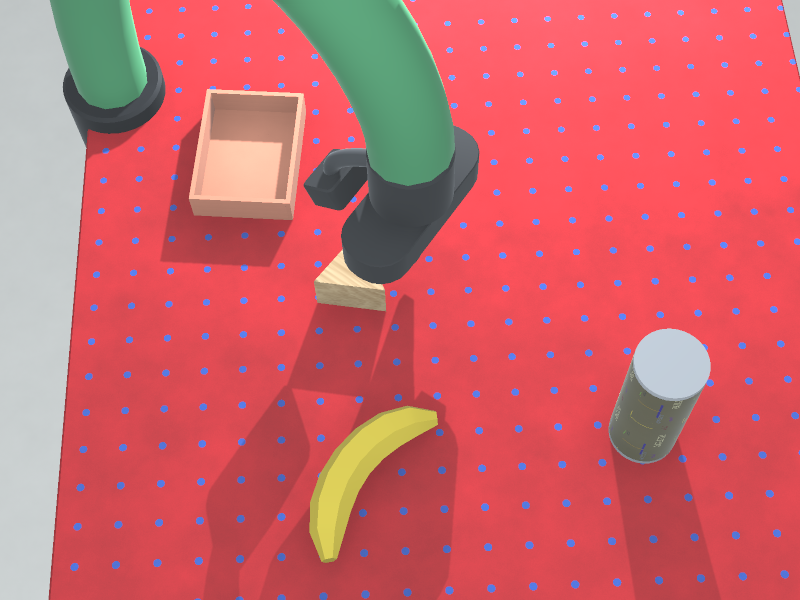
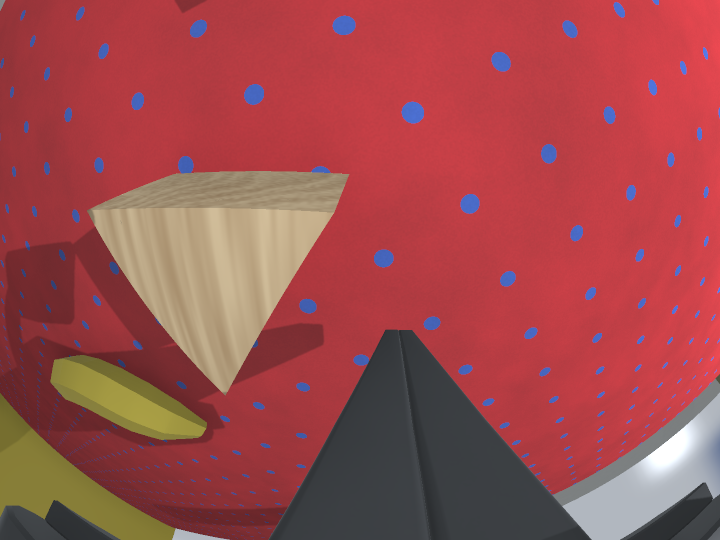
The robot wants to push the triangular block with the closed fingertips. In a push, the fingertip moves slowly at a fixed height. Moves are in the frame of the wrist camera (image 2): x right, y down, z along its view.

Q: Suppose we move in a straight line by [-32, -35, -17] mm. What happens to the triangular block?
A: It slides, and turns counterclockwise by about 40° (seen from above).

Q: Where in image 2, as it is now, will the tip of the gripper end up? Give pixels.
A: [272, 209]

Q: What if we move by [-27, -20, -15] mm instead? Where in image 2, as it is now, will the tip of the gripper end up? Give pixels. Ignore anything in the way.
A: [293, 272]

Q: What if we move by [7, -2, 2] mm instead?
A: [420, 330]

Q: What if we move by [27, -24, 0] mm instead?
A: [482, 259]

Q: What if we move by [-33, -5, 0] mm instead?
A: [286, 323]
